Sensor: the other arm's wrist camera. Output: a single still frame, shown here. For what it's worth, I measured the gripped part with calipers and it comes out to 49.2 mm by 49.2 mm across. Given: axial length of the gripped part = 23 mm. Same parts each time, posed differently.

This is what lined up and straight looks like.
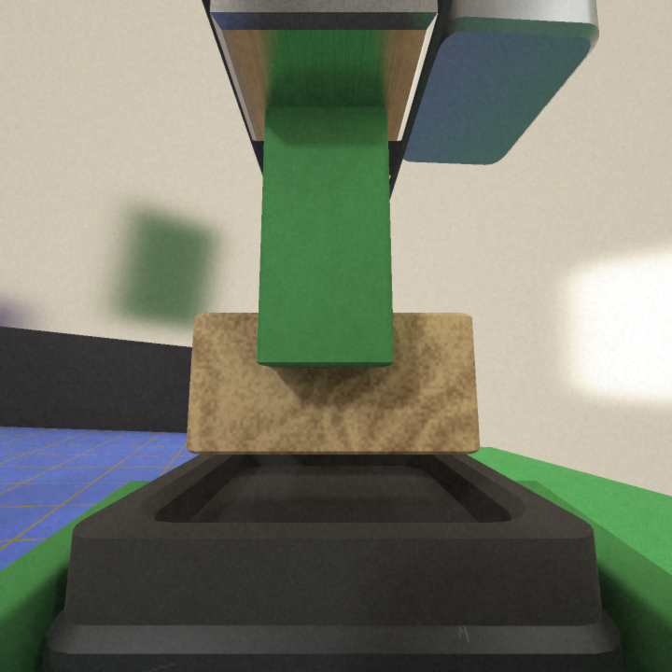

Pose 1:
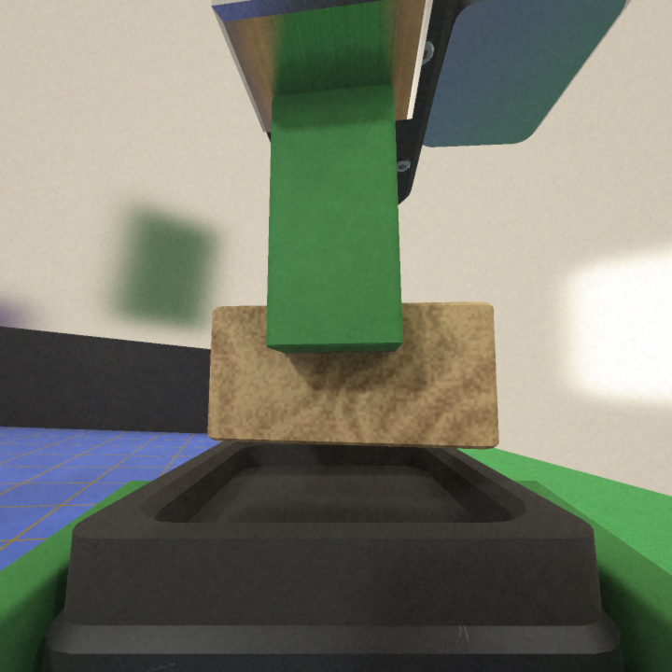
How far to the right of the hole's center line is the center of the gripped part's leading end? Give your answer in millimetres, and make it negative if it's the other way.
4.5
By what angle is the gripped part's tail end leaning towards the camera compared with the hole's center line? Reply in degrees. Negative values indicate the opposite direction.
2.5
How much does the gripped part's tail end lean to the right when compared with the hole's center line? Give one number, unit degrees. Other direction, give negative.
0.3
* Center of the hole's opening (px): [333, 461]
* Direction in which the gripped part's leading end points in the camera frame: [0.00, 1.00, -0.09]

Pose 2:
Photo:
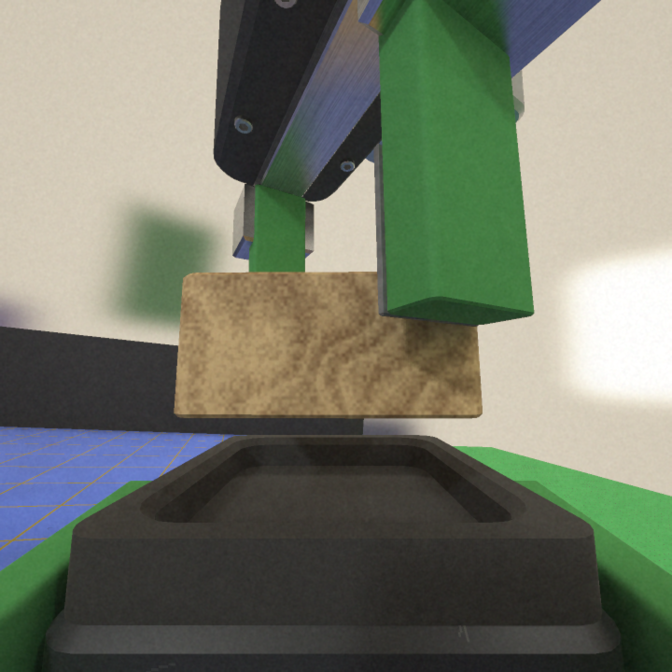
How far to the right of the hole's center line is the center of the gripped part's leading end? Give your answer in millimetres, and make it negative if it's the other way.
-0.6
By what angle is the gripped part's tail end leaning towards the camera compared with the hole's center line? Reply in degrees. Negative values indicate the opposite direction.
0.0
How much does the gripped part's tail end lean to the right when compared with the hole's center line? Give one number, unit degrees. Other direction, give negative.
0.0
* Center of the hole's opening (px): [333, 461]
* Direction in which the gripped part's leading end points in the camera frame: [0.00, 0.99, -0.13]

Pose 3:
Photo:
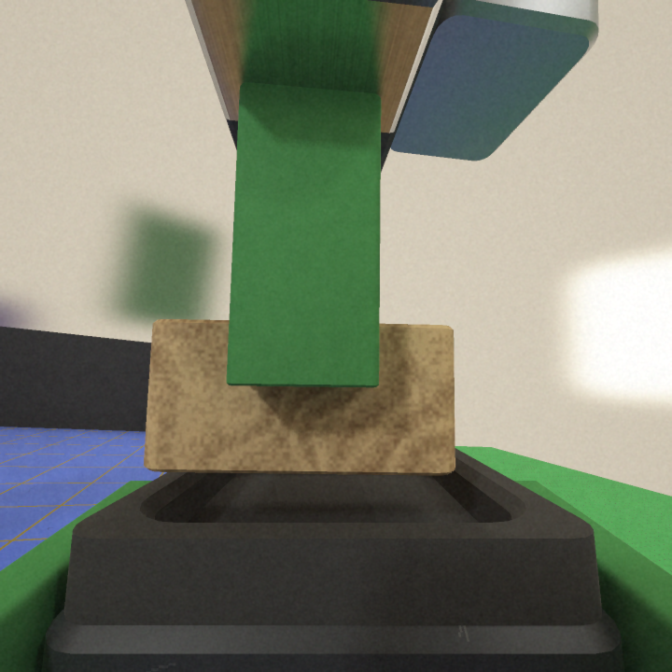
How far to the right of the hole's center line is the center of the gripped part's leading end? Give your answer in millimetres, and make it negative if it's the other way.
-5.5
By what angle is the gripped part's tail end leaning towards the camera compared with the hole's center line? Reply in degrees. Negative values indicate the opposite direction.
3.1
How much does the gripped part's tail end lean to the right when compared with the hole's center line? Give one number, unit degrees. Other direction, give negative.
1.0
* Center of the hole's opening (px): [333, 461]
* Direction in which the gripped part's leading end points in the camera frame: [-0.02, 1.00, -0.08]

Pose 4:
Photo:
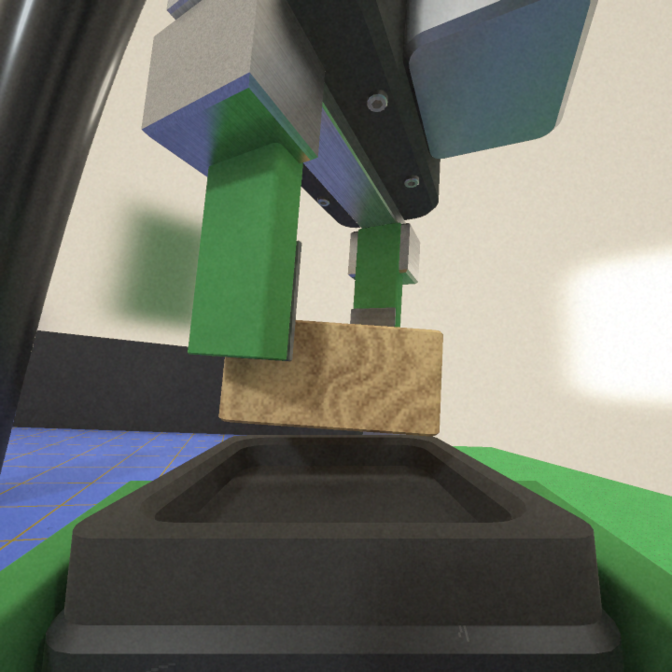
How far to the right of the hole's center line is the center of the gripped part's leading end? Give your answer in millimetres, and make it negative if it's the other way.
-1.0
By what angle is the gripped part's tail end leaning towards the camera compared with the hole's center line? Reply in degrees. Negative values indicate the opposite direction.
2.5
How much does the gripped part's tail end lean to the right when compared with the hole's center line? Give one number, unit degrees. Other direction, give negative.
4.1
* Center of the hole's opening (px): [333, 461]
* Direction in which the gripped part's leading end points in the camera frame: [-0.07, 0.99, -0.09]

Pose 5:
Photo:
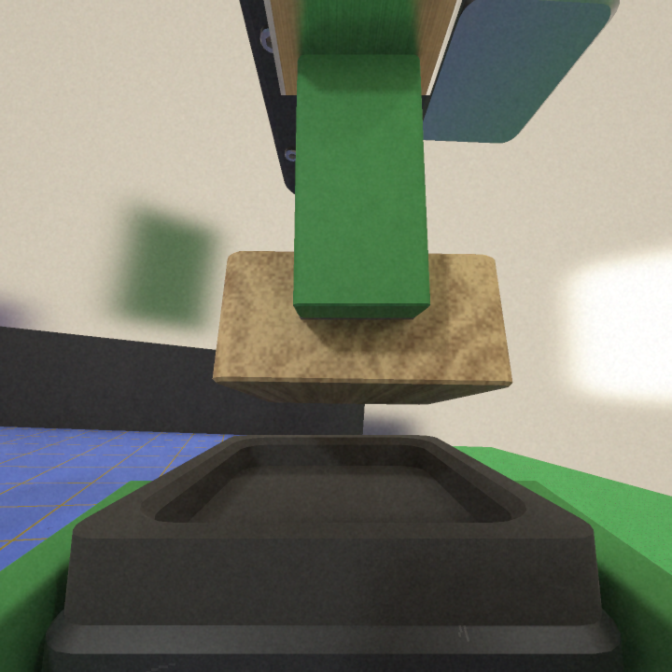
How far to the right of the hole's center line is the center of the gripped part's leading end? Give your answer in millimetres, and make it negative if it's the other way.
4.8
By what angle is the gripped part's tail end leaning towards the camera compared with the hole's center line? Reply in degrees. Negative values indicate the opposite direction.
-8.3
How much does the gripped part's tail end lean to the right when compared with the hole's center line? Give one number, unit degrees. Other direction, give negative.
0.6
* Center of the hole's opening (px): [333, 461]
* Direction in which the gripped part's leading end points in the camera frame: [-0.02, 0.96, -0.27]
